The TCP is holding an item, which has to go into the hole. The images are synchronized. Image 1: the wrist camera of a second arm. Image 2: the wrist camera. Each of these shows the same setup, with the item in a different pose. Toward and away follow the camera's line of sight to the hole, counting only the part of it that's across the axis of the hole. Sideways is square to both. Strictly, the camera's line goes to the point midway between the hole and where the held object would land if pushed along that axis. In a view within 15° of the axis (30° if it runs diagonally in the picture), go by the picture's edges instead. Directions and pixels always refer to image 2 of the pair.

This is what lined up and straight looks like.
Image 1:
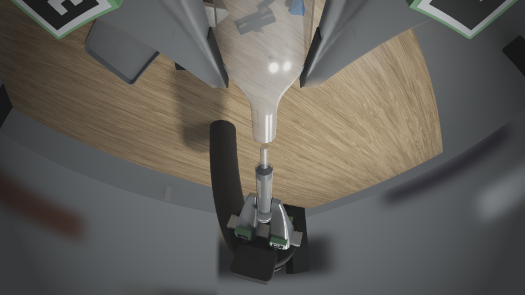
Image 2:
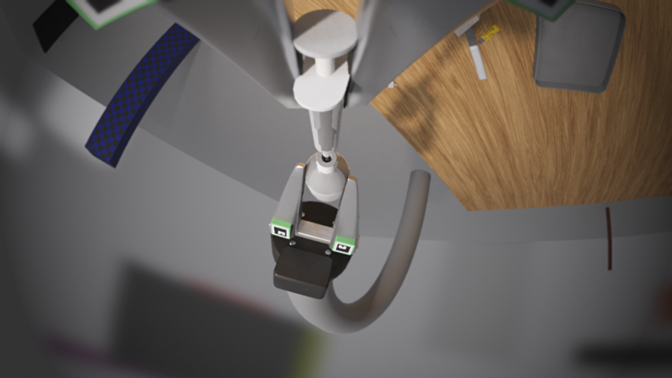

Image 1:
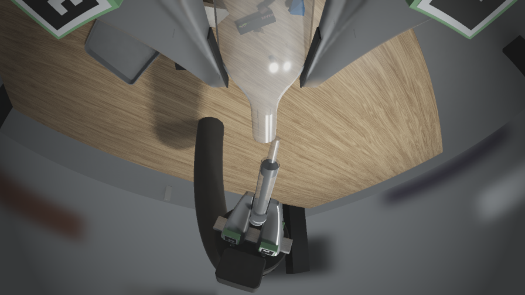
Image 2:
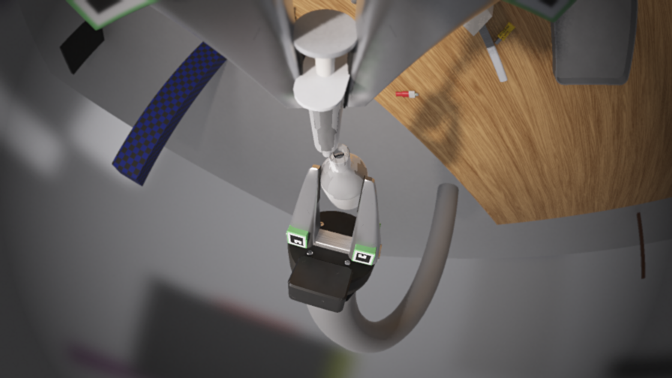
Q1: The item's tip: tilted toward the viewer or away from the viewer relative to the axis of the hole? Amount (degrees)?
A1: 7° away
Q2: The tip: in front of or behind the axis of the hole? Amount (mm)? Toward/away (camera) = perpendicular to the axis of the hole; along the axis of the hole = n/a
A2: 1.8 mm behind
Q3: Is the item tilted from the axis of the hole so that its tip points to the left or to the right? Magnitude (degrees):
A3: 5° left

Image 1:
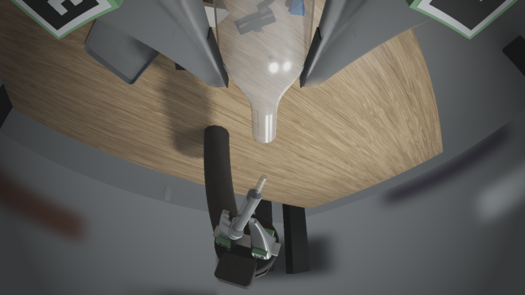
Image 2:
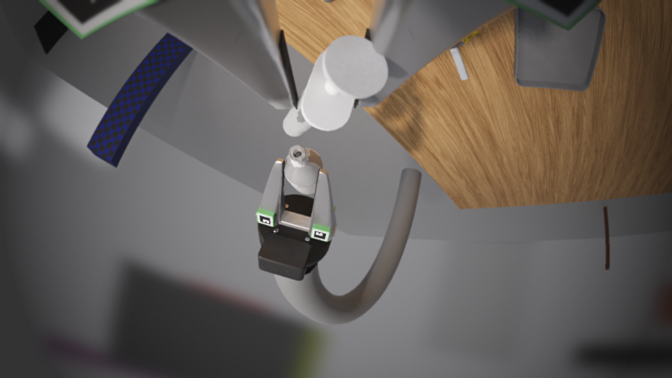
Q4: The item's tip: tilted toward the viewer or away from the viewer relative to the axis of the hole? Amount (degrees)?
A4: 19° away
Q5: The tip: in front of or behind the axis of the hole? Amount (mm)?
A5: 1.6 mm behind
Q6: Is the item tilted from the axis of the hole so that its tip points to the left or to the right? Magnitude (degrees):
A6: 11° left

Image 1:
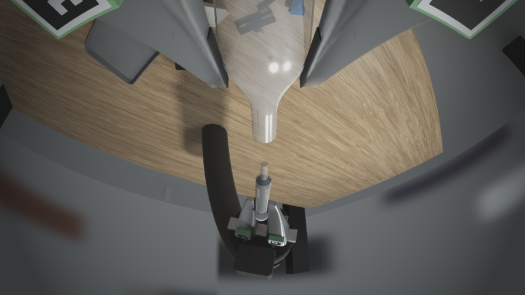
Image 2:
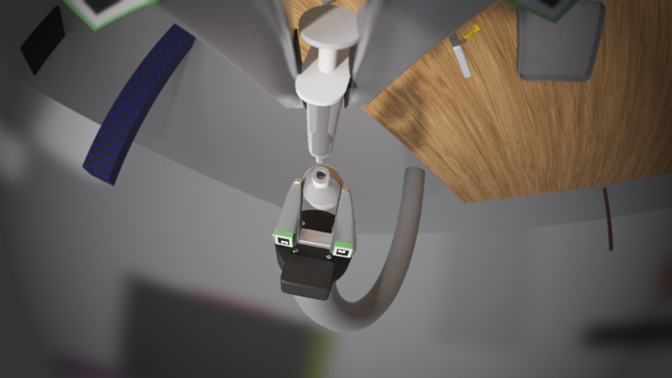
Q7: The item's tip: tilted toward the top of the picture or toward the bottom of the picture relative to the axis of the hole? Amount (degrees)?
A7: 4° down
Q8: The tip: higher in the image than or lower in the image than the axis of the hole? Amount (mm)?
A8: 3.1 mm higher
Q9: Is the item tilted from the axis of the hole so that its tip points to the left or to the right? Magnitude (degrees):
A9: 3° left

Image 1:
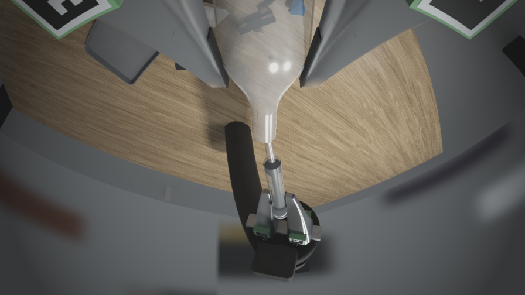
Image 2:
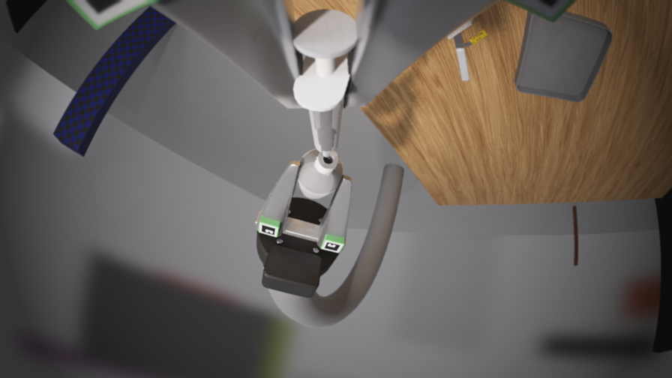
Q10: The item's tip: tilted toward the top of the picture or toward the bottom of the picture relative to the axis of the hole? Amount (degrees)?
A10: 2° down
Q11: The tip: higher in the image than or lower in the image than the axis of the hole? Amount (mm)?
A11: 1.9 mm higher
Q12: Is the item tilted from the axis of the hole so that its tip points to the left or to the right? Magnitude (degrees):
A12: 8° right

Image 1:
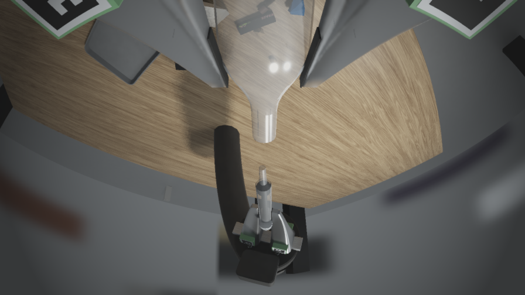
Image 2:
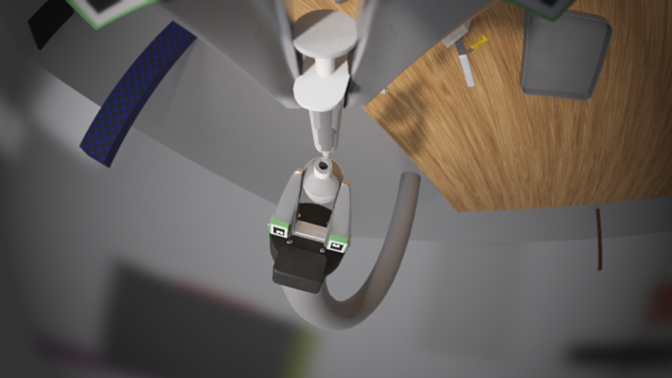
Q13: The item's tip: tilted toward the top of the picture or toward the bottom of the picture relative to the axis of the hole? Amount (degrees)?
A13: 0°
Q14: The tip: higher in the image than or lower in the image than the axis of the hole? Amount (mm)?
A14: 0.1 mm higher
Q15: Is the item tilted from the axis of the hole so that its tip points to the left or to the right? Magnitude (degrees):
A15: 2° right
